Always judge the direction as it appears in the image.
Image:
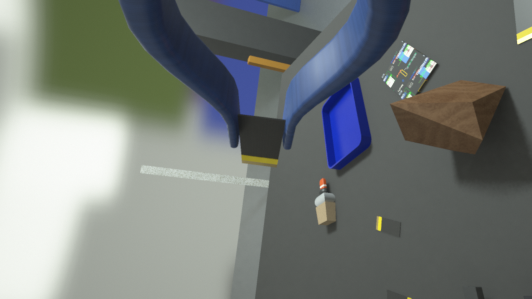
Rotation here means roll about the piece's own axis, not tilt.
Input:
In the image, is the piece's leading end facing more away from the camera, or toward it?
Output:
away
